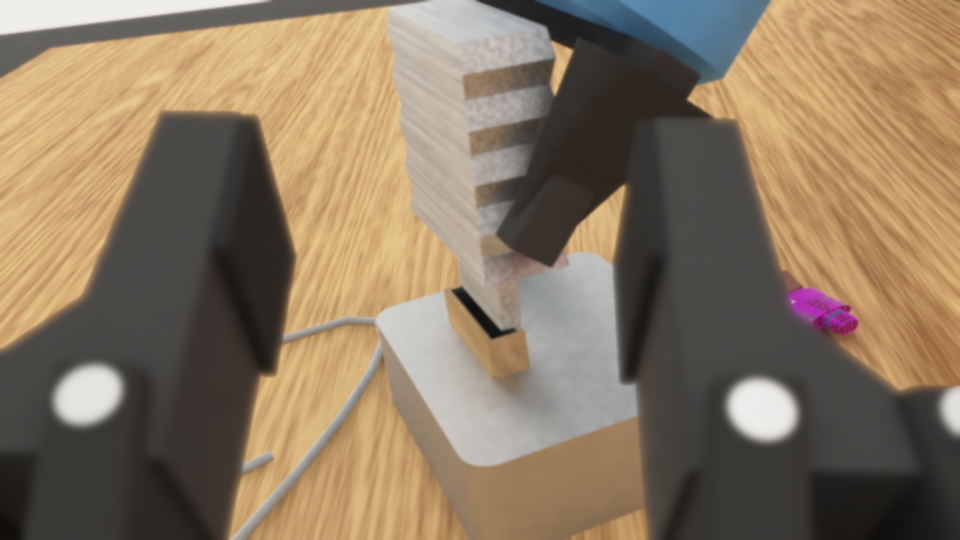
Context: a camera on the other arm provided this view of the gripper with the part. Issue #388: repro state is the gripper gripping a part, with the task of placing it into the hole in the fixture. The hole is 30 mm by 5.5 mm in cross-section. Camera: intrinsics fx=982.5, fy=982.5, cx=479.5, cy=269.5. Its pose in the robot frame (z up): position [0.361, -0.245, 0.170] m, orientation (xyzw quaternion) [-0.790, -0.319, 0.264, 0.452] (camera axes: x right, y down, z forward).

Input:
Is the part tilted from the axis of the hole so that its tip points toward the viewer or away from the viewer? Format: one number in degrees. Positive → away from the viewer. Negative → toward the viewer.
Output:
-2
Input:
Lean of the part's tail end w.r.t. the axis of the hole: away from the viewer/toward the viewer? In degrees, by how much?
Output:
2° away
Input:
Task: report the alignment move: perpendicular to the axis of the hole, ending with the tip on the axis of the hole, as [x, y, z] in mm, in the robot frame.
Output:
[-7.8, 3.2, 0.0]
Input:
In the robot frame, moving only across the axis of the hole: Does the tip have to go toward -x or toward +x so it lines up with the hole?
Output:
-x
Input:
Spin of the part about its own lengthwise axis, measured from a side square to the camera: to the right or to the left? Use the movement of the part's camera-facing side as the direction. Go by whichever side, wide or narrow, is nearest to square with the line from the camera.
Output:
right
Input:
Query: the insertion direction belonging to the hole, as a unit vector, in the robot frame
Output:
[0.00, 0.00, -1.00]
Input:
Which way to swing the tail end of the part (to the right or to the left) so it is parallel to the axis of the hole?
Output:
left
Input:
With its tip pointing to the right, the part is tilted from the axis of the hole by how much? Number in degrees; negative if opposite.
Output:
-2
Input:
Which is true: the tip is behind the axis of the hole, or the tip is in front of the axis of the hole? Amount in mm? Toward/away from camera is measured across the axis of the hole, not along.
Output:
8.1 mm in front
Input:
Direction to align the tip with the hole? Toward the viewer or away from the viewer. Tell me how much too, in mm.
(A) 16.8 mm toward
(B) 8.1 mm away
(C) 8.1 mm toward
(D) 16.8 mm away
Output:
B
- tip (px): x=490, y=305
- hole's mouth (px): x=482, y=309
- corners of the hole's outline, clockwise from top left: x=454, y=290, x=472, y=285, x=512, y=331, x=493, y=337
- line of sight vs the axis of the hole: 61°
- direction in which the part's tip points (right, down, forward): [0.10, 0.90, 0.42]
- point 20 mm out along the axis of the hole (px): x=472, y=244
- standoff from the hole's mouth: 5.4 mm
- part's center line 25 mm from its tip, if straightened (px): x=478, y=219
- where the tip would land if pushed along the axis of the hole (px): x=492, y=323
